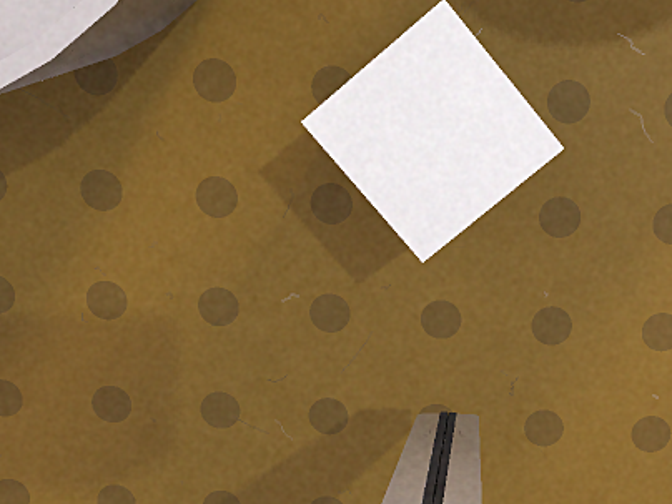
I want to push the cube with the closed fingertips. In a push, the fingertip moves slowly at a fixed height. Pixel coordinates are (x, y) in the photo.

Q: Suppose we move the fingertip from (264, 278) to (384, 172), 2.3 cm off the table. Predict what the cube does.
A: It slides along with almost no turn.
